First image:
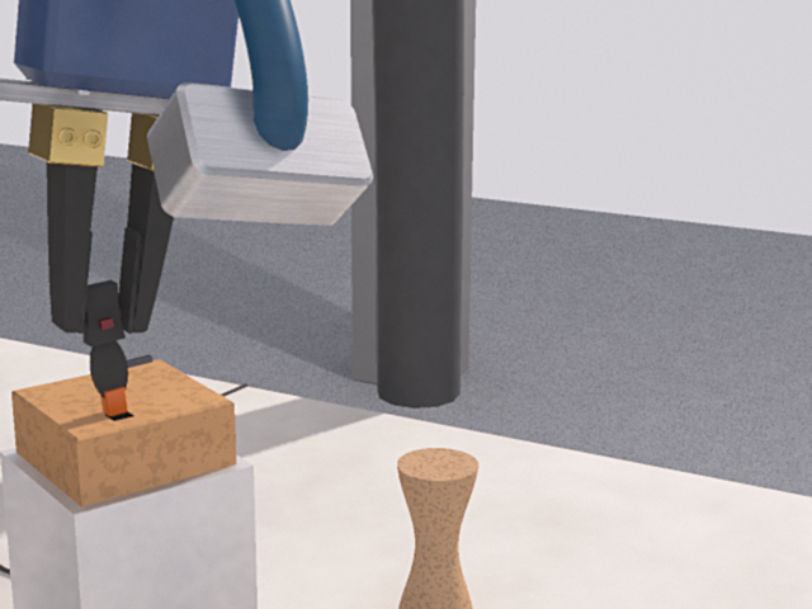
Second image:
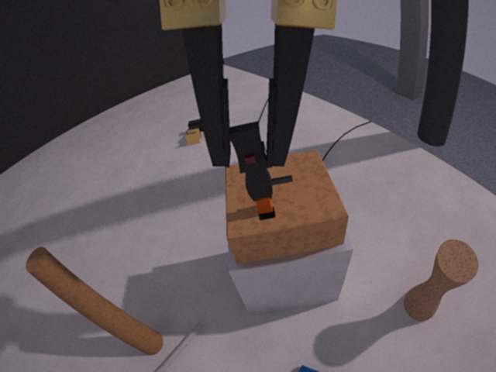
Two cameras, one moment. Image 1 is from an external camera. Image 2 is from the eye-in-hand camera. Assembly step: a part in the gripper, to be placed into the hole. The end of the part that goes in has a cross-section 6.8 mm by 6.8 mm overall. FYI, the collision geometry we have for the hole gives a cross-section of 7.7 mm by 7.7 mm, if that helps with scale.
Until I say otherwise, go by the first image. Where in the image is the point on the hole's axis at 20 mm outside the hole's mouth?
(116, 358)
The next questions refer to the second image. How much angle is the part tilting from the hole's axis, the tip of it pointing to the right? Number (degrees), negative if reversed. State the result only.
4
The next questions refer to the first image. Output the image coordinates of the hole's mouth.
(119, 415)
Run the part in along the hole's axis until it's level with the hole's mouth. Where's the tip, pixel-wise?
(115, 413)
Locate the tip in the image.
(115, 411)
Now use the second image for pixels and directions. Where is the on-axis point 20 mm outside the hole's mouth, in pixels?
(261, 181)
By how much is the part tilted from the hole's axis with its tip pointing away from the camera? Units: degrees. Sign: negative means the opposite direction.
-4
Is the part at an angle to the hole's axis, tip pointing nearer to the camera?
Yes
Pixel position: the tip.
(265, 208)
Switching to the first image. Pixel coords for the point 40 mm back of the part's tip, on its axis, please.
(98, 296)
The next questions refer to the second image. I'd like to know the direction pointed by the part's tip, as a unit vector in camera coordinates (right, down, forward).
[0.23, 0.76, 0.60]
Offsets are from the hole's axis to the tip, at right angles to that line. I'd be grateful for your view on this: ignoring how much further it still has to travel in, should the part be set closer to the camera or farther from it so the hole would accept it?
closer
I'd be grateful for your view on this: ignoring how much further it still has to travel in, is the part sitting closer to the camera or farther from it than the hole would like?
farther
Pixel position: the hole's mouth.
(266, 213)
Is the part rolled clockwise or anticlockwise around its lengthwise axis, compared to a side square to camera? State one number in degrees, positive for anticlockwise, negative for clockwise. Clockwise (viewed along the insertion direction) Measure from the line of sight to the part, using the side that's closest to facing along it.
-8
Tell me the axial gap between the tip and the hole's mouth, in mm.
0.5 mm
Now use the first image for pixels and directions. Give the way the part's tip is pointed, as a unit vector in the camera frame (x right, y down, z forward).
[0.08, 0.96, 0.27]
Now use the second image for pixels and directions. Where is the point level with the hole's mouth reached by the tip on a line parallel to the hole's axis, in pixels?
(265, 208)
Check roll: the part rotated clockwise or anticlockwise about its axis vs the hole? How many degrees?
Clockwise, 4°
